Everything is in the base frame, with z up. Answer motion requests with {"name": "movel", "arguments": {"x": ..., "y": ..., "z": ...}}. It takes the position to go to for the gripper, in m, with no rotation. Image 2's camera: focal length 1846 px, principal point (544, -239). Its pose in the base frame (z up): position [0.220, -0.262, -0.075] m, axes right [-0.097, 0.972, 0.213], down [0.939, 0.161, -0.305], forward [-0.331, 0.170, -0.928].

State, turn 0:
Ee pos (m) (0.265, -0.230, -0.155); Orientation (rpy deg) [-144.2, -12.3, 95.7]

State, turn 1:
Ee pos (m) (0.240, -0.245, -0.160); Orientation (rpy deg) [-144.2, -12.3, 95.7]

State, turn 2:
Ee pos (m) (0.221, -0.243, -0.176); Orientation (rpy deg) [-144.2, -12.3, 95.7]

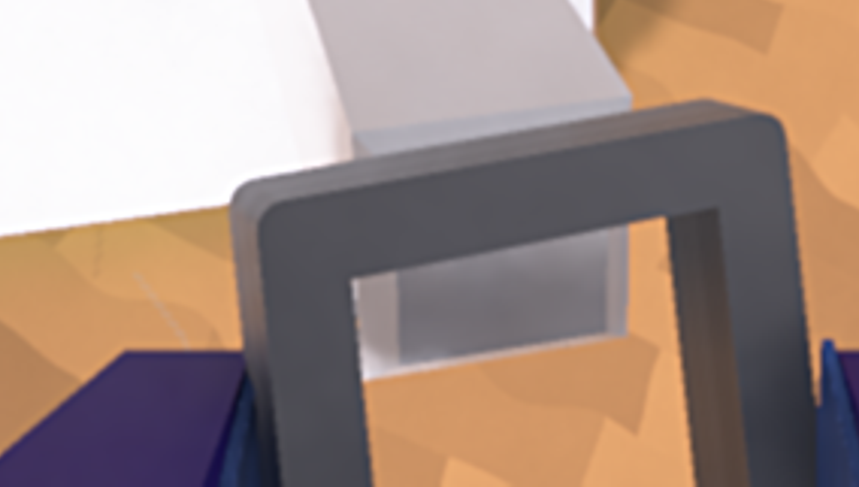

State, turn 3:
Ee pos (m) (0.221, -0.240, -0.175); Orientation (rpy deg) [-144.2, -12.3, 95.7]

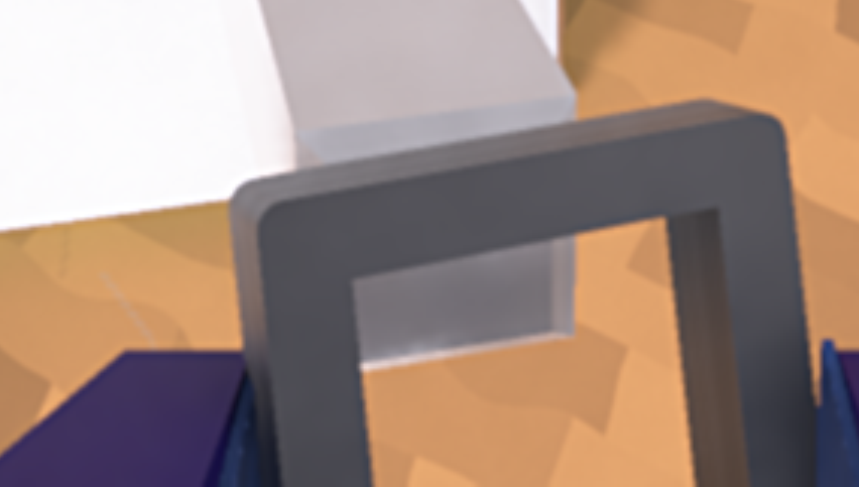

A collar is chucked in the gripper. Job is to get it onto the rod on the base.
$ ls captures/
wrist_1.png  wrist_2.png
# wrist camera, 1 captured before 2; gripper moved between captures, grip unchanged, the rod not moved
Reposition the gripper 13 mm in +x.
{"name": "movel", "arguments": {"x": 0.234, "y": -0.240, "z": -0.175}}
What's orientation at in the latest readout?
[-144.2, -12.3, 95.7]
